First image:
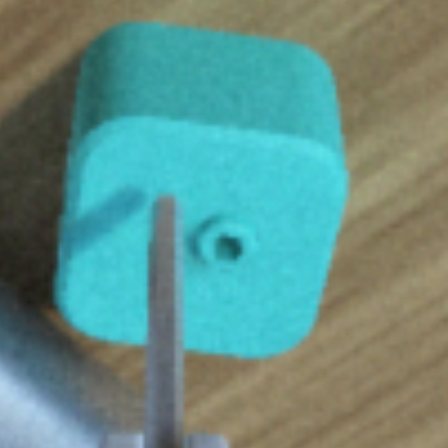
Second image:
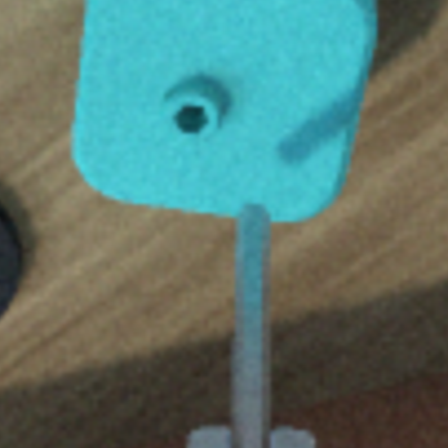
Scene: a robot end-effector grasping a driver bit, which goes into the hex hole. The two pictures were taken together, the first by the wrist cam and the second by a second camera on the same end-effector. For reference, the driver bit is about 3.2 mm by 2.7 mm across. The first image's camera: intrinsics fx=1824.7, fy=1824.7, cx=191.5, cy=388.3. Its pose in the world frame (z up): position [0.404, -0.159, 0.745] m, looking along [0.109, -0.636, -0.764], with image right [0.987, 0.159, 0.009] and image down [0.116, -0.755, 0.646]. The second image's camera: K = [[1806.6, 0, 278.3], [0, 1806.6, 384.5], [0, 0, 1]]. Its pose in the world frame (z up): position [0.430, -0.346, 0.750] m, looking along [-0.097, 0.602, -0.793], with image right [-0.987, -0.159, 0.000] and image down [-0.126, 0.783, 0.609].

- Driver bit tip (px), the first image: (166, 206)
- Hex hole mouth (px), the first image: (227, 248)
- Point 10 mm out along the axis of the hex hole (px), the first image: (229, 311)
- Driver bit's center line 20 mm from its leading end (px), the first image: (165, 335)
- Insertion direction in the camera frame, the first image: [-0.01, -0.65, 0.76]
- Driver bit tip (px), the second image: (253, 214)
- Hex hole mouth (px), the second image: (191, 119)
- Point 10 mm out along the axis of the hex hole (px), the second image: (187, 174)
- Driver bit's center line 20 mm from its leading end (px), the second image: (252, 342)
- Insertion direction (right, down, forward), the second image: [0.00, -0.61, 0.79]
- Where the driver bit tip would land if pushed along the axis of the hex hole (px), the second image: (254, 191)
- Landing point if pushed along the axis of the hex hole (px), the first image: (166, 181)
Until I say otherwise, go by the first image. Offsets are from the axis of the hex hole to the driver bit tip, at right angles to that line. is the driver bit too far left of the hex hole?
yes
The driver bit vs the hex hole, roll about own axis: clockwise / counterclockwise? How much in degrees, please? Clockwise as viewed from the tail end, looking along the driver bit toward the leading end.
Hard to tell from this view: probably between 17 degrees clockwise and 18 degrees counterclockwise. A closer look or another angle would help.
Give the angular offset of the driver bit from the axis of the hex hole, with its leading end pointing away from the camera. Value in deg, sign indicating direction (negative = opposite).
1
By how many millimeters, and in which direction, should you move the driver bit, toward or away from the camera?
8 mm away from the camera
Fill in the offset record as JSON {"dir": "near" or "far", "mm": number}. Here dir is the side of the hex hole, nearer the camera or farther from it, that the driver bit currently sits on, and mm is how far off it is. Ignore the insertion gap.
{"dir": "near", "mm": 8}
